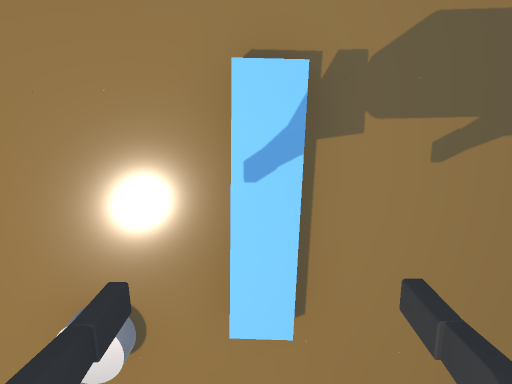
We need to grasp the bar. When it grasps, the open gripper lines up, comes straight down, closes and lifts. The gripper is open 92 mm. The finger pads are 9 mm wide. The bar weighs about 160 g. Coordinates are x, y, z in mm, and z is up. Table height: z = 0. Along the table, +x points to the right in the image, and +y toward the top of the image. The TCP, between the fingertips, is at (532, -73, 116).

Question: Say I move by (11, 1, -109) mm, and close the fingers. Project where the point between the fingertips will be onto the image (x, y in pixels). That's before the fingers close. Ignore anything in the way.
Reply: (279, 206)

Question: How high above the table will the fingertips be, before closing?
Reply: 7 mm

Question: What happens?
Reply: It's held firmly, and lifts cleanly.
